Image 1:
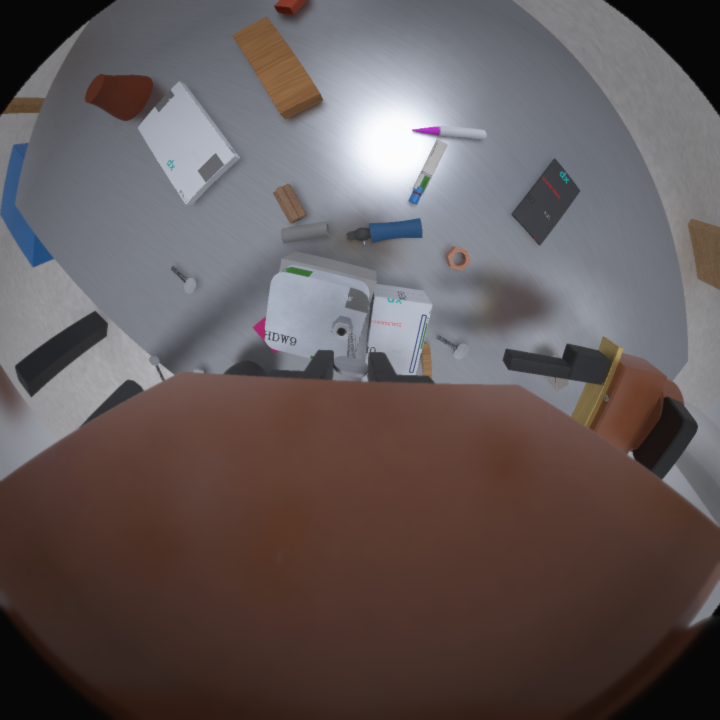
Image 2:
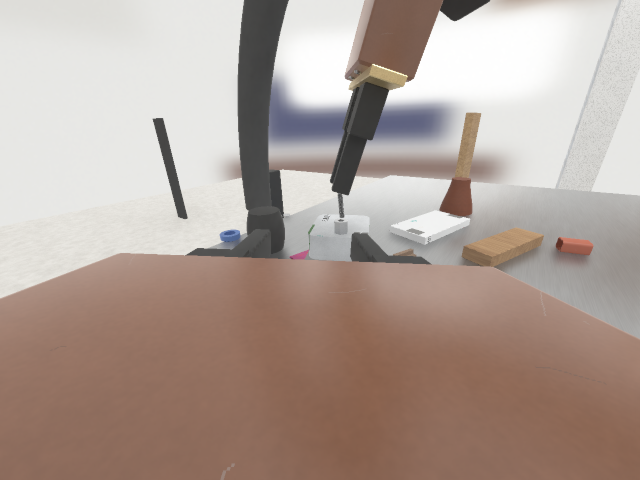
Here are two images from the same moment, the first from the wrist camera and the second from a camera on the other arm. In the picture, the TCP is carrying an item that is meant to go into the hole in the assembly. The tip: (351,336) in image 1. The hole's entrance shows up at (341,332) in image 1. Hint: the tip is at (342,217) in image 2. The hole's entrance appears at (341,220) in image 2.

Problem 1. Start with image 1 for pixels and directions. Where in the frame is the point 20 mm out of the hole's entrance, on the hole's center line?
(338,346)

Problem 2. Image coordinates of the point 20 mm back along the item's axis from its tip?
(351,353)

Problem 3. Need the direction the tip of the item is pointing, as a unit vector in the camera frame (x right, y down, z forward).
[0.00, -0.59, 0.81]

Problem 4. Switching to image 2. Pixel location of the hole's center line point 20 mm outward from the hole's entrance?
(341,200)

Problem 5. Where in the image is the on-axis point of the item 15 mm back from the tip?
(340,202)

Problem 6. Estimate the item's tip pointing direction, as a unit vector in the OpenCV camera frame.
[0.13, 0.89, 0.44]

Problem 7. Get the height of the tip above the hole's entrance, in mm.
6

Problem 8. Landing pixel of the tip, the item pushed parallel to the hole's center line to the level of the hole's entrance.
(342,222)

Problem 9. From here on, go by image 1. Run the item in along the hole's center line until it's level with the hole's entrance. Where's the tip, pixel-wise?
(352,332)

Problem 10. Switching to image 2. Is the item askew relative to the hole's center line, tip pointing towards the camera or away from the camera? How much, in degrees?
3 degrees away

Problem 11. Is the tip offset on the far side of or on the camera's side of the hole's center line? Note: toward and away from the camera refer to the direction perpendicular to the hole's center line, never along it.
camera's side

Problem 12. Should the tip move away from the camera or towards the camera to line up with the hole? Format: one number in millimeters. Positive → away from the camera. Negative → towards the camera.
7

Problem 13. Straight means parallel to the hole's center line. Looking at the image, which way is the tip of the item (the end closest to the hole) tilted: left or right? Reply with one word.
right

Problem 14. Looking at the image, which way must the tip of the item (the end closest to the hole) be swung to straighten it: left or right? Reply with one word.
left
